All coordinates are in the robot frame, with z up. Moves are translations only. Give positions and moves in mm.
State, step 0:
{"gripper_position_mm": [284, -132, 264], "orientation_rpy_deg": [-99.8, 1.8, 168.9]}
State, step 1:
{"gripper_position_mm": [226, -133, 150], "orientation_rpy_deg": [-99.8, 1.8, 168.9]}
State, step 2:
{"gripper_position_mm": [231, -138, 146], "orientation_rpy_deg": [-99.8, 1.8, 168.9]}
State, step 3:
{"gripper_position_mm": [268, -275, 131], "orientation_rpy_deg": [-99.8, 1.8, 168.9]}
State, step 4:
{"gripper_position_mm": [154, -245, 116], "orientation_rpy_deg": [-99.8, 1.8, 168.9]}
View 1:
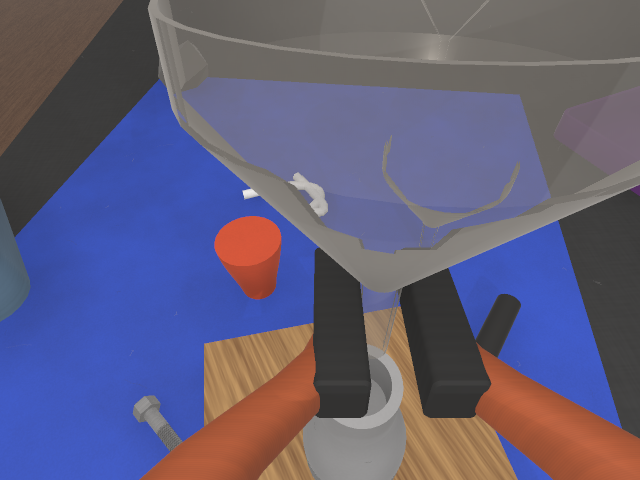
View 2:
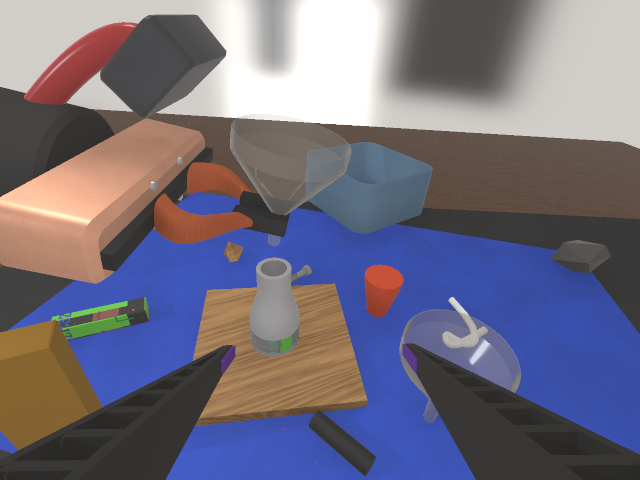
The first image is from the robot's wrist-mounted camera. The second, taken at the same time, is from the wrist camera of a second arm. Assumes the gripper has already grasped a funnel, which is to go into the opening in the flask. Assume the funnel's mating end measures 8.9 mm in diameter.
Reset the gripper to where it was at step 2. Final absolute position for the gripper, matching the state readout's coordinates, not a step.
[231, -138, 146]
